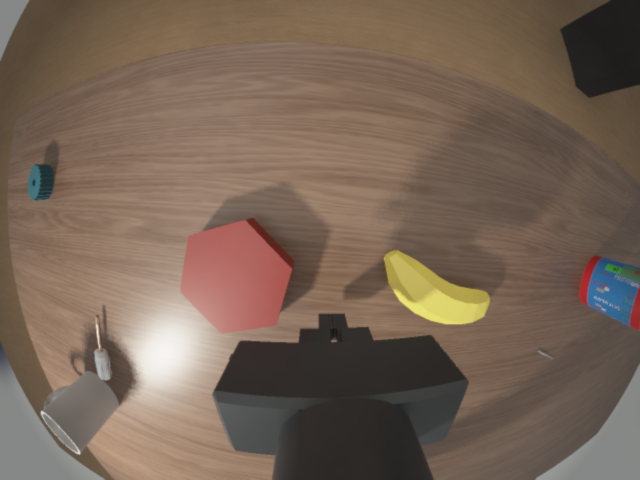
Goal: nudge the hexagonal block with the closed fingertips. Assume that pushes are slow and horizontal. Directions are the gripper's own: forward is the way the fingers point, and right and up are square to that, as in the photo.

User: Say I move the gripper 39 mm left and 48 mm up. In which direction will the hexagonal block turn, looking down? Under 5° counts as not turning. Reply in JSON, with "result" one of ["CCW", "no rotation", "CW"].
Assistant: {"result": "CCW"}

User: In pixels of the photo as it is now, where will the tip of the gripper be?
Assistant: (274, 256)
